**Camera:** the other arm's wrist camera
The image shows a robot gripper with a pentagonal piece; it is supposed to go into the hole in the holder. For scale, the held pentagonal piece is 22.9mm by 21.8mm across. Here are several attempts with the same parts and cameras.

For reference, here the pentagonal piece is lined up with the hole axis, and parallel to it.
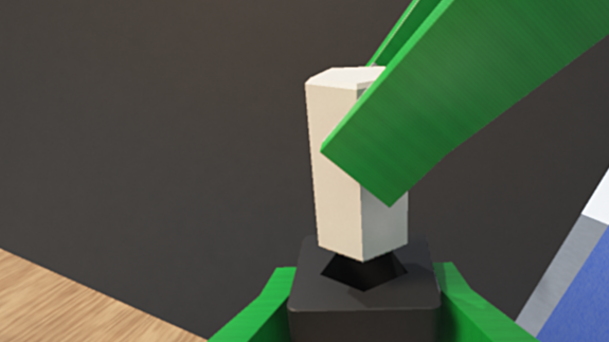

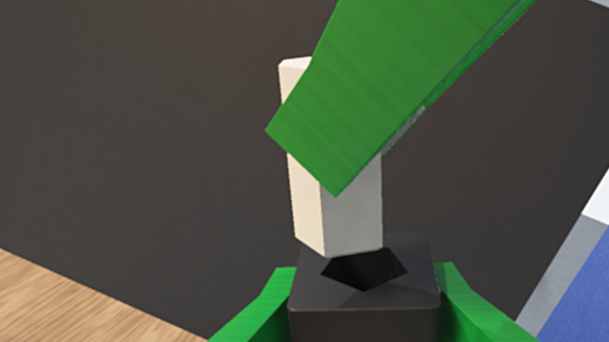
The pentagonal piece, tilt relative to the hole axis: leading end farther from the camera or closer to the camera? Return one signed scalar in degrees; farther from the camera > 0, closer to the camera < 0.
-4

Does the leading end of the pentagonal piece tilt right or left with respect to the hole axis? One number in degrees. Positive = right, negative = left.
0

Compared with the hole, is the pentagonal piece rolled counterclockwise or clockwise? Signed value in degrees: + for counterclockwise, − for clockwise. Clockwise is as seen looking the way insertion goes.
-18

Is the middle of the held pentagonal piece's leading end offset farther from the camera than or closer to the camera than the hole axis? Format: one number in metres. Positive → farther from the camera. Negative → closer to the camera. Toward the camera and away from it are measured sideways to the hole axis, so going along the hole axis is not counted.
-0.0061

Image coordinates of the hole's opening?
(364,266)

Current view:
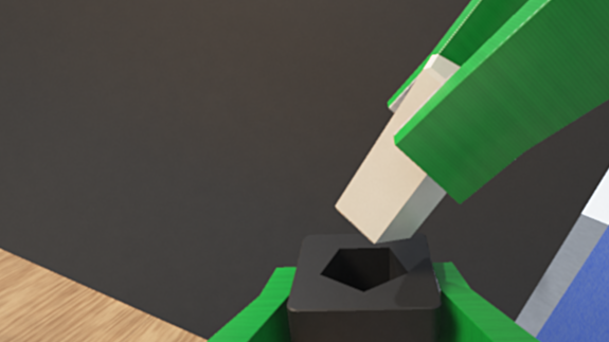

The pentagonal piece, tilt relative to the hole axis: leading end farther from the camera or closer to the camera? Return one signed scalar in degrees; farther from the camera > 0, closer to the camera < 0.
13

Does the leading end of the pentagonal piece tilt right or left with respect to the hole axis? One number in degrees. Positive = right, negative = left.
-31

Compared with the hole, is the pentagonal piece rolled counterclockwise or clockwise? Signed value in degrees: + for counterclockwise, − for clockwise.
4

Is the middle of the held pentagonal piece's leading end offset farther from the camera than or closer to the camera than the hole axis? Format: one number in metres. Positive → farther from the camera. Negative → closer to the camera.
0.0053

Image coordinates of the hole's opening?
(364,266)

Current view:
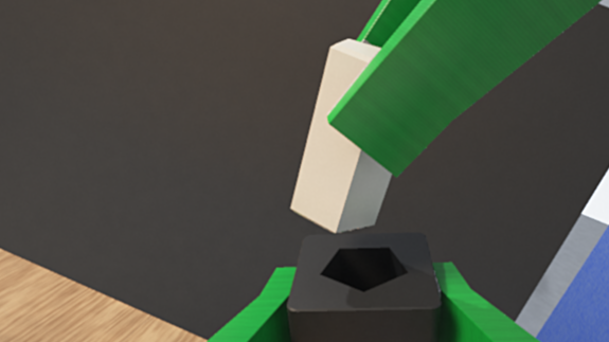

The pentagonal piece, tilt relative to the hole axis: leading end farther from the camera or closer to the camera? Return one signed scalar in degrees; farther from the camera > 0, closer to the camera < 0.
2

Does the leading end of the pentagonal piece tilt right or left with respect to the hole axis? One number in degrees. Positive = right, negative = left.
-18

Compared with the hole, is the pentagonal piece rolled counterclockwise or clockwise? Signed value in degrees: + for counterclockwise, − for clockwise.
8

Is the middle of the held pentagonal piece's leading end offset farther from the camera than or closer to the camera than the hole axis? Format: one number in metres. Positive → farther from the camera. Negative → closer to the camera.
0.0061

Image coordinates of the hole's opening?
(364,266)

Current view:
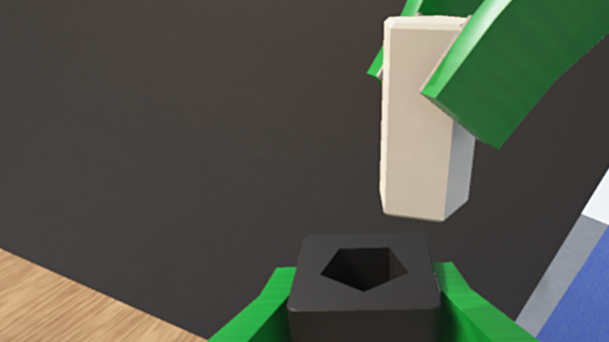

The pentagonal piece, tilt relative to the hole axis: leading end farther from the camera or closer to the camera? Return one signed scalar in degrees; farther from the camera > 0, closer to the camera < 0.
0

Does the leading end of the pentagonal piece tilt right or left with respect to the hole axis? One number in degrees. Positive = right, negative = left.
-2

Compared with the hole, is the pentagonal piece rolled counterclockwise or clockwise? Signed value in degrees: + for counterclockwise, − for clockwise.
21

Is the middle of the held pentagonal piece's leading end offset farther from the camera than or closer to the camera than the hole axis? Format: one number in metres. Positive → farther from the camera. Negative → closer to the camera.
-0.0003

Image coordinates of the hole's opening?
(364,266)

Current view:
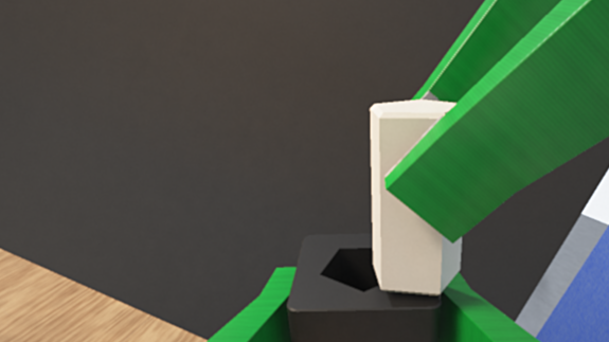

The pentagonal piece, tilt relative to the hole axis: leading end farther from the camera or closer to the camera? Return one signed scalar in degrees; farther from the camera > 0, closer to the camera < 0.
-5

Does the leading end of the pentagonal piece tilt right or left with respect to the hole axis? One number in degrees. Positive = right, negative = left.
0

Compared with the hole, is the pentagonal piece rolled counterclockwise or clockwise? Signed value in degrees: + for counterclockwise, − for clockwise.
25

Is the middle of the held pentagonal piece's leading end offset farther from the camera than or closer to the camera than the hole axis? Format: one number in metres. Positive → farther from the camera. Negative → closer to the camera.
-0.0073

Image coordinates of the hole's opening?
(364,266)

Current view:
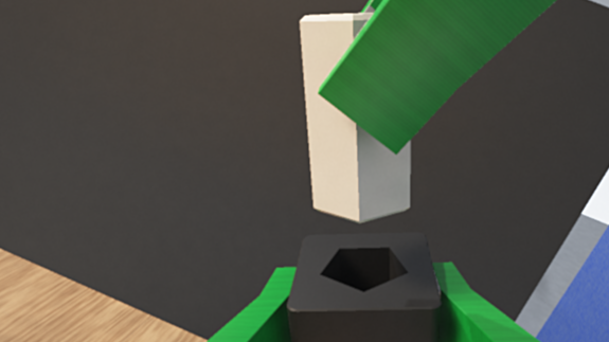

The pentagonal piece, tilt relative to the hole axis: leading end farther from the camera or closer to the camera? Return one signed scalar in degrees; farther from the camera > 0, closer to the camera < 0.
-3

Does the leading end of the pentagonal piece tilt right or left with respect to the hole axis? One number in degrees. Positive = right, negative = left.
0

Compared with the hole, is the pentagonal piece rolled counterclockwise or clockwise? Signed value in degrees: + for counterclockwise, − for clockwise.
-3

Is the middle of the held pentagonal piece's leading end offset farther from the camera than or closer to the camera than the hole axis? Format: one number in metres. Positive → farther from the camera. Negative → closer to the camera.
-0.0050

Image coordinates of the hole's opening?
(364,266)

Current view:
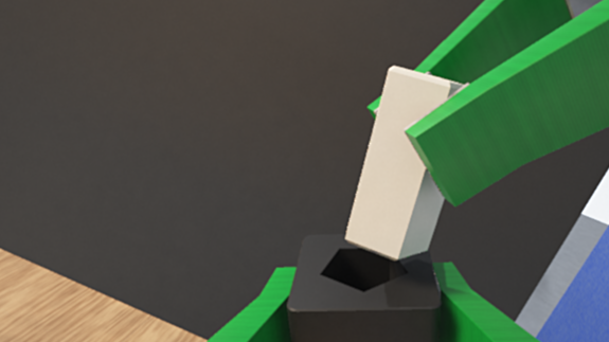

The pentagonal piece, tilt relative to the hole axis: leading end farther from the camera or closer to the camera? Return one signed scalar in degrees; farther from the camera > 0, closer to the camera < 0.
-8

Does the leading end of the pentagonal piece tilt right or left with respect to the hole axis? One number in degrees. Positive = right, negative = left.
-16

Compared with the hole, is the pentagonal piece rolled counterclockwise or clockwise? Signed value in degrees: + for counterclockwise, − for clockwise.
15

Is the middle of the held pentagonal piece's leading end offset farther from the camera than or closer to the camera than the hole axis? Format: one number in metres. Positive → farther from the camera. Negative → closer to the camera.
-0.0016

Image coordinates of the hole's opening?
(364,266)
